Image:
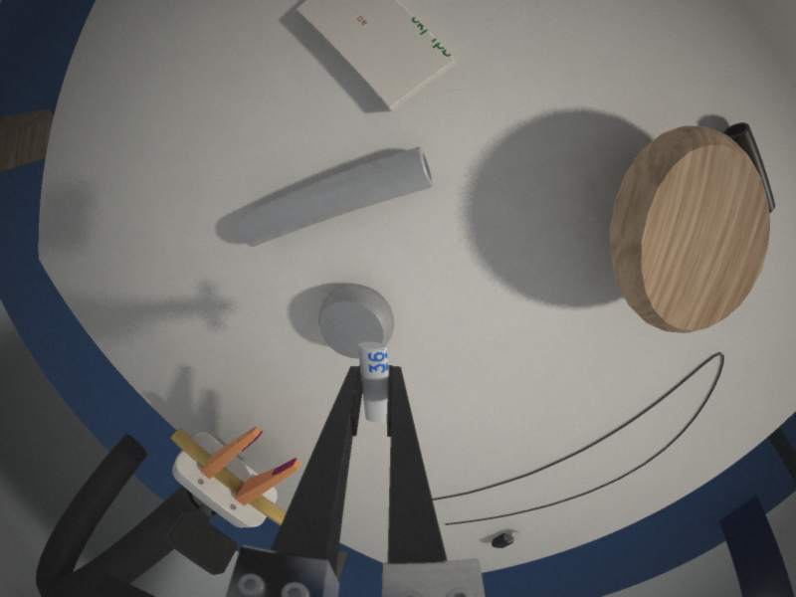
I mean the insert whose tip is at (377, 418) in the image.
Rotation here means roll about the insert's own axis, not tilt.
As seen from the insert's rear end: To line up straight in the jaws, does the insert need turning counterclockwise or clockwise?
counterclockwise
